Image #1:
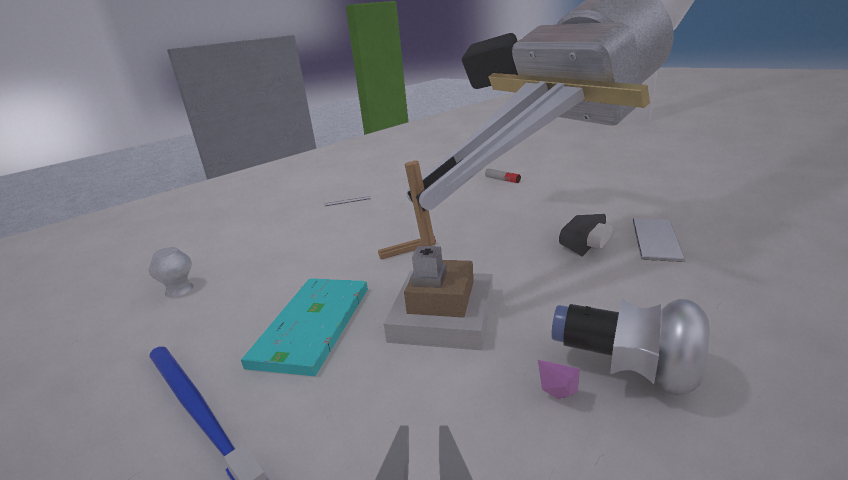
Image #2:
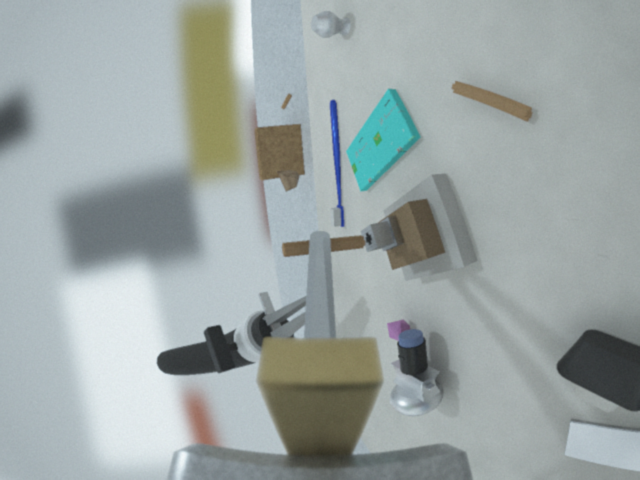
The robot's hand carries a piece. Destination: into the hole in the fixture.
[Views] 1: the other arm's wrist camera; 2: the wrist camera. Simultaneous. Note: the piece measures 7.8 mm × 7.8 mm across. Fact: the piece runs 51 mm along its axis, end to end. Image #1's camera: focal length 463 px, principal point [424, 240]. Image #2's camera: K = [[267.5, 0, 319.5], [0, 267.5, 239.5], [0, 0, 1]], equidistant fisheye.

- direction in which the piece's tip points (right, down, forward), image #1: [0.19, 0.89, 0.41]
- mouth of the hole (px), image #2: [368, 238]
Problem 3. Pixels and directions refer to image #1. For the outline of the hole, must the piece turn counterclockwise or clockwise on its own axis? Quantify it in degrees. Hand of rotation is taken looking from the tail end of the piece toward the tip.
Can't tell exactly from this view: probably between 2° counterclockwise and 34° counterclockwise. A closer look or another angle would help.
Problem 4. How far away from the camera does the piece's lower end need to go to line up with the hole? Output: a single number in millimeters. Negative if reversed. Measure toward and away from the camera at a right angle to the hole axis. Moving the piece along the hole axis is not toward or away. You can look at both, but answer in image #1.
-1.0
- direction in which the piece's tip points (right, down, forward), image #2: [0.95, -0.09, 0.31]
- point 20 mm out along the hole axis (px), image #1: [423, 222]
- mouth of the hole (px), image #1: [426, 251]
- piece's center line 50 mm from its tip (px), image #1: [411, 164]
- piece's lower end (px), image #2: [362, 241]
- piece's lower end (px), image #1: [428, 242]
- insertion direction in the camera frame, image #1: [0.09, 0.89, 0.44]
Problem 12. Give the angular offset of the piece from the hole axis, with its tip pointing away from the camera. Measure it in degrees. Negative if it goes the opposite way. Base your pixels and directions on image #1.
-2
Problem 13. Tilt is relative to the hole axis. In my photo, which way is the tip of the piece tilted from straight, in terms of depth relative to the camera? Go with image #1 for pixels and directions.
Toward the camera
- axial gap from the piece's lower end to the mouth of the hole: 5.5 mm
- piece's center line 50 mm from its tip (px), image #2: [284, 249]
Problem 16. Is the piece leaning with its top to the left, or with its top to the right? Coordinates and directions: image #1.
Top to the left
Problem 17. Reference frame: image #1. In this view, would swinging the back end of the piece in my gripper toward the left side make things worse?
Yes
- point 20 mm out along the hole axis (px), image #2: [341, 245]
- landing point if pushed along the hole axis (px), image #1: [429, 250]
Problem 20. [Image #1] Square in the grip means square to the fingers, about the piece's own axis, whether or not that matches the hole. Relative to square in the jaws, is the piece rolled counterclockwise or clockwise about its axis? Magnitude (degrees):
Can't tell exactly from this view: probably between 9° counterclockwise and 41° counterclockwise. I'd look again from closer, or from another side.
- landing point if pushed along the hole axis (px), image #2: [370, 239]
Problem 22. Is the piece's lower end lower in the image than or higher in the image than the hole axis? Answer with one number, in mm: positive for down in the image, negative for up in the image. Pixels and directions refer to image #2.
1.0
